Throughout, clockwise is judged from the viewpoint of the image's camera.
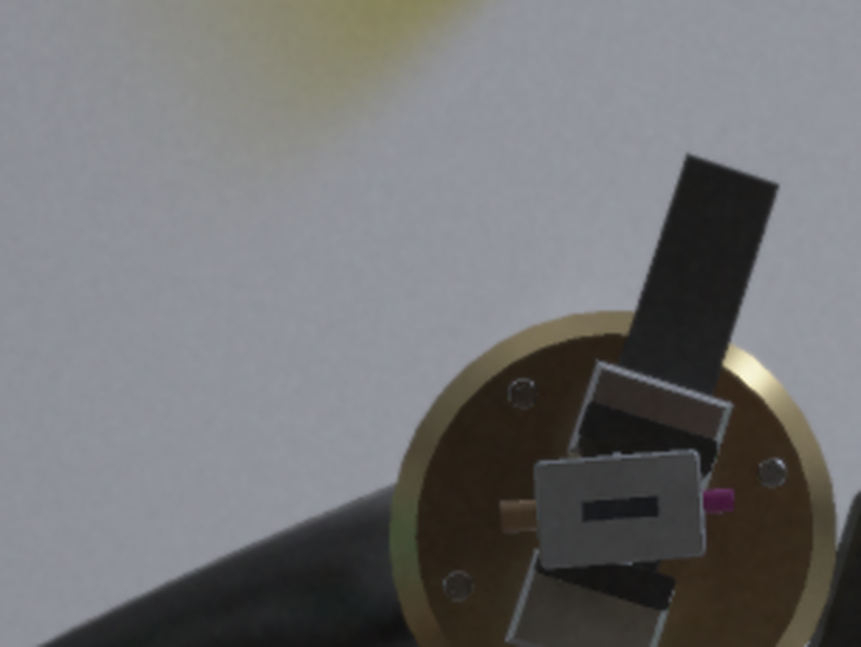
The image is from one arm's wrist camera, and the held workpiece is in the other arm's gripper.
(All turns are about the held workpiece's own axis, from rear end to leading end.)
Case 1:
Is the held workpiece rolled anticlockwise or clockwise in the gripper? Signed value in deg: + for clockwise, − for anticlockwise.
-22

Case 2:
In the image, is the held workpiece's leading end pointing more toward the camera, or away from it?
Toward
